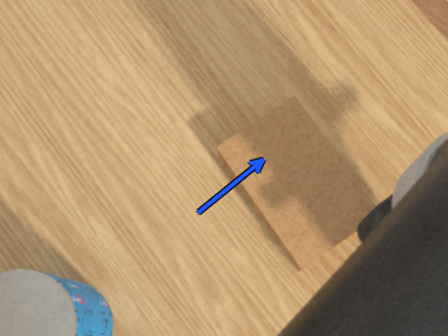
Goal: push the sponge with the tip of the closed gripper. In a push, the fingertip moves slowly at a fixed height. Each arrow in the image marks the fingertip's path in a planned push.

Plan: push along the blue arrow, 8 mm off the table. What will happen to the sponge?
It slides, and turns clockwise by about 30° (seen from above).
